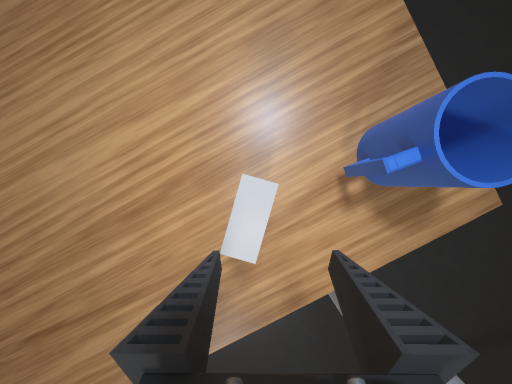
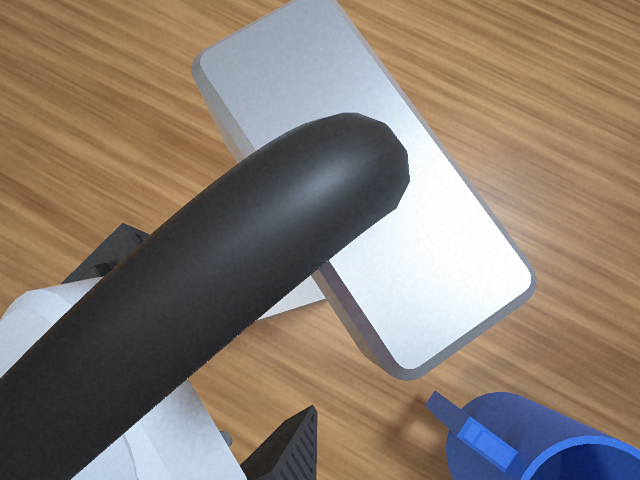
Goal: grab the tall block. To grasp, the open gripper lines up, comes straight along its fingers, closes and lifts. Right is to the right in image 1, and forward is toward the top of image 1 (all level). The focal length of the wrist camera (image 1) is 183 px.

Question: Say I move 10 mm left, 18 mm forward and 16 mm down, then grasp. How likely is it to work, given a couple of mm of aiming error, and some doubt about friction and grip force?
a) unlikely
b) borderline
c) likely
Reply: c

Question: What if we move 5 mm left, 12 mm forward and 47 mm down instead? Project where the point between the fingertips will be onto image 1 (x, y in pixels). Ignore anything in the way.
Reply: (264, 222)

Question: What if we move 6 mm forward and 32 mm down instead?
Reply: (271, 234)
